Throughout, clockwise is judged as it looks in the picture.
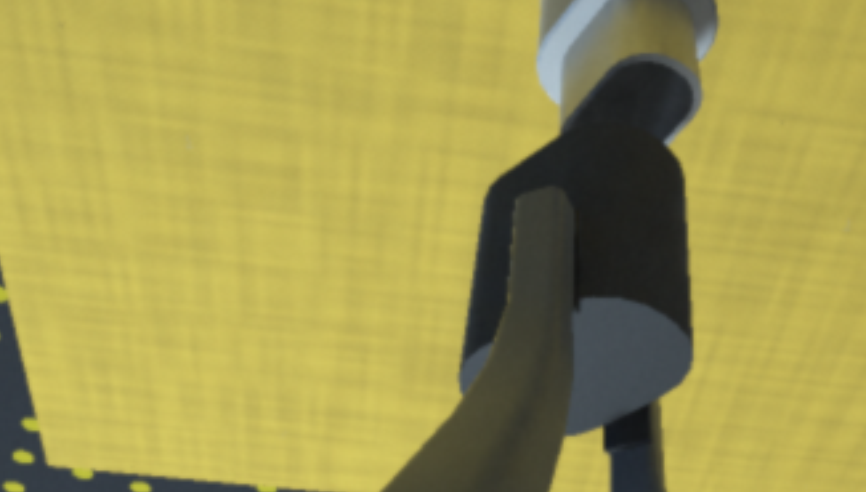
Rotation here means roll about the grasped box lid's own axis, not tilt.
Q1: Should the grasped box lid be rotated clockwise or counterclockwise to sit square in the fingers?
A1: clockwise

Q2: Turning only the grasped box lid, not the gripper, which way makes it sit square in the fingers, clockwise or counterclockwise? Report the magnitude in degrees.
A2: 22° clockwise
